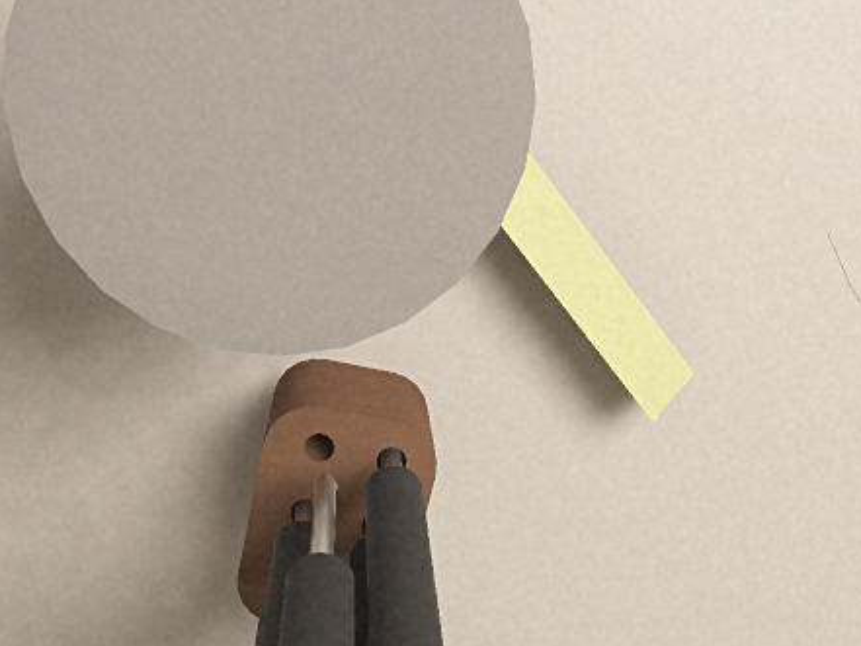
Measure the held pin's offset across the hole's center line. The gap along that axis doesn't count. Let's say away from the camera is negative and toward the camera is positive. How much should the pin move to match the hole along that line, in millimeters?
+1.8 mm

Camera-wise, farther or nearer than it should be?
Farther

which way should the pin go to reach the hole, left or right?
left

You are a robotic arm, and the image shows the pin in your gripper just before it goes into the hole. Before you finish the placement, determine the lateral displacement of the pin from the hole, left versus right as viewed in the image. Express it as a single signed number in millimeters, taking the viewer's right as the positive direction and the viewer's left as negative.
+1.7 mm

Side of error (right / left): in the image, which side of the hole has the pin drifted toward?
Right
